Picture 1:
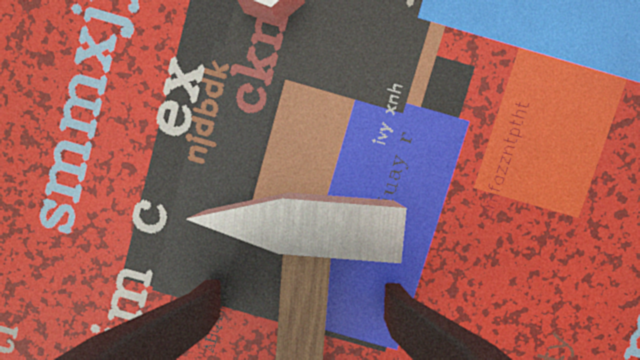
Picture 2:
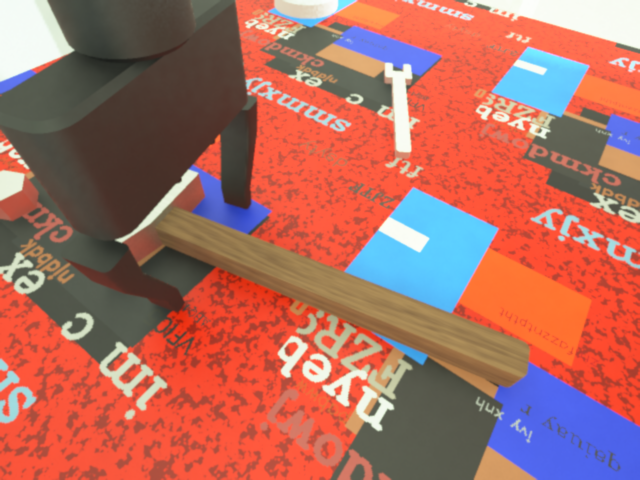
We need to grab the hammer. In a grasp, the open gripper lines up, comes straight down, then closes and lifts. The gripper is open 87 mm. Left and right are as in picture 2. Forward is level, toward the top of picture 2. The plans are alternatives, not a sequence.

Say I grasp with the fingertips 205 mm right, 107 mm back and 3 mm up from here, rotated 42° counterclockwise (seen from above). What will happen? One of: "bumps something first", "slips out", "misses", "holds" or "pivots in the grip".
bumps something first

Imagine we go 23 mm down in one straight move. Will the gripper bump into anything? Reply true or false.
true

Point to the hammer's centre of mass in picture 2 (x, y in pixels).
(178, 223)

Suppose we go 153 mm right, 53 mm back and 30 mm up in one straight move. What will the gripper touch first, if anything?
Nothing

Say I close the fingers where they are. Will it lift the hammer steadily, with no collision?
Yes.

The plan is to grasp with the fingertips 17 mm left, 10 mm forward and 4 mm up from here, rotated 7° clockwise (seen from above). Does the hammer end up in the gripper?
Yes
